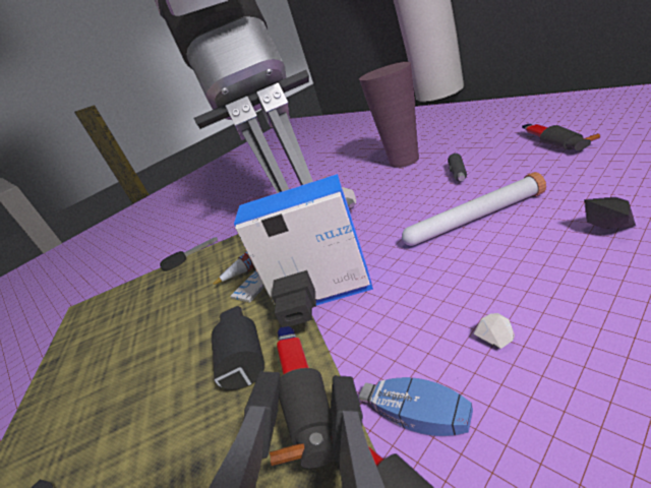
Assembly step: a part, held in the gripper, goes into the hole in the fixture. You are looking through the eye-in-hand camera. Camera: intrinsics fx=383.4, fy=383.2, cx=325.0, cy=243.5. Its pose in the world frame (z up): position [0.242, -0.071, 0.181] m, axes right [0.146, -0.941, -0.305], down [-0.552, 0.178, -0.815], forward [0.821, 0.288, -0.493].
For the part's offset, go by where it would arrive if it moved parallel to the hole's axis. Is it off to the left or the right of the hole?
left

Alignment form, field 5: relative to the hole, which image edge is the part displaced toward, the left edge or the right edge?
Left edge

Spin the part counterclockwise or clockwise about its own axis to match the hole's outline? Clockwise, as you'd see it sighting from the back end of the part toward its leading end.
Counterclockwise

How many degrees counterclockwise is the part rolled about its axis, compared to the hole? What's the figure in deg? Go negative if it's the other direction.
-17

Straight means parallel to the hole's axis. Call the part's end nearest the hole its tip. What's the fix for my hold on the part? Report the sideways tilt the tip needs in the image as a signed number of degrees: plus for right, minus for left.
12°

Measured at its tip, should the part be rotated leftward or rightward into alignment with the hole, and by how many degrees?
Rightward, 12°

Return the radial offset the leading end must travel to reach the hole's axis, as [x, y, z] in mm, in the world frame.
[0.9, -4.3, -1.6]

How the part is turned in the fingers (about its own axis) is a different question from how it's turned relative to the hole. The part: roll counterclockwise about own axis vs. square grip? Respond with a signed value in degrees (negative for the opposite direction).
6

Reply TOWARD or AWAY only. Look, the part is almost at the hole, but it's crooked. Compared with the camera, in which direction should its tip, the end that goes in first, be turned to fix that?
TOWARD

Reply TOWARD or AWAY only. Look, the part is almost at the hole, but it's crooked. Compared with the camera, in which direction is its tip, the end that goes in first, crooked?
AWAY

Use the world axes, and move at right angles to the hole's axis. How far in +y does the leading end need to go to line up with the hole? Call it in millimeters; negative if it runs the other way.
-4.3

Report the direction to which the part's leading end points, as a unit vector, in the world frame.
[0.91, 0.42, -0.01]

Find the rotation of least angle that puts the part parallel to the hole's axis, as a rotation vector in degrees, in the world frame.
[0, -1, -13]

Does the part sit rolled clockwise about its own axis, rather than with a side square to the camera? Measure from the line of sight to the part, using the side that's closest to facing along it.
Yes

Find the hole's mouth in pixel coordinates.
(293, 316)

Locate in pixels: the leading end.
(284, 328)

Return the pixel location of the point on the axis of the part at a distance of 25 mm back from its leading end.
(293, 361)

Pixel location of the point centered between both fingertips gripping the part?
(305, 393)

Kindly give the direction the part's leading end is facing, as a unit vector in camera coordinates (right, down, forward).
[-0.26, -0.42, 0.87]

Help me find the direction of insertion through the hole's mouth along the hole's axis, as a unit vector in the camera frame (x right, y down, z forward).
[-0.05, -0.50, 0.86]

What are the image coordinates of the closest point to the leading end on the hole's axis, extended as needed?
(293, 328)

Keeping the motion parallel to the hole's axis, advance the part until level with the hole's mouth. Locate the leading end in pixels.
(285, 316)
